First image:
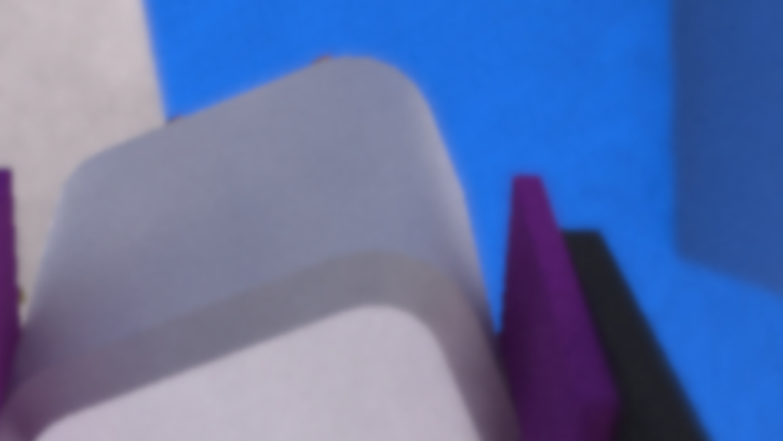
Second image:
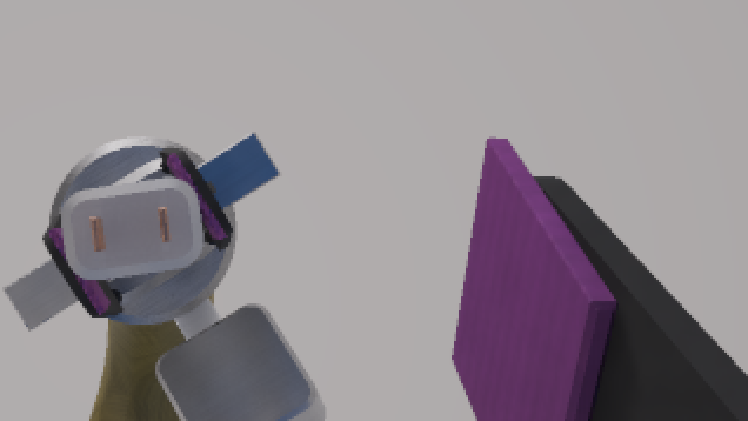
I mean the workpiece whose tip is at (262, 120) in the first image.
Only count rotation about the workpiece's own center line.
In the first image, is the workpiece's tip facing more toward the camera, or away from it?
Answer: Away
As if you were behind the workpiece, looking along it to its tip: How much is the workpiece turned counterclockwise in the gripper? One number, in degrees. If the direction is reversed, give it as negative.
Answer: +23.9
